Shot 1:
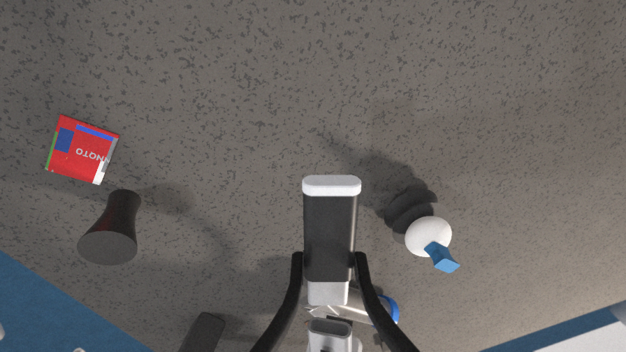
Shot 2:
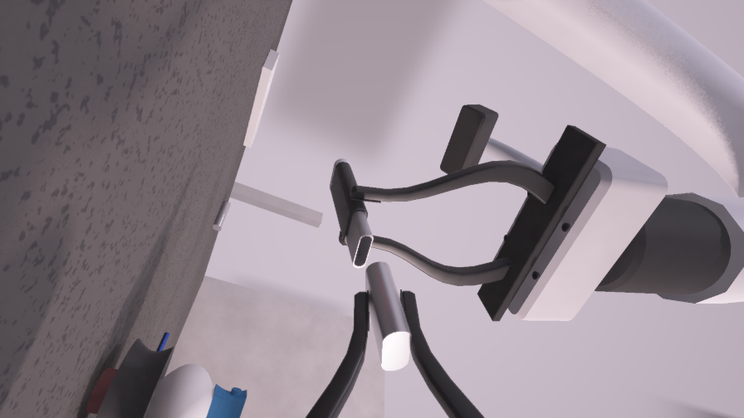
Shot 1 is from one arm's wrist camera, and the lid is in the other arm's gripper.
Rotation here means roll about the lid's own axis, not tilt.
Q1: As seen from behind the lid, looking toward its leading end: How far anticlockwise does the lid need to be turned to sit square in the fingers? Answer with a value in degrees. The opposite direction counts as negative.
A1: 0.8
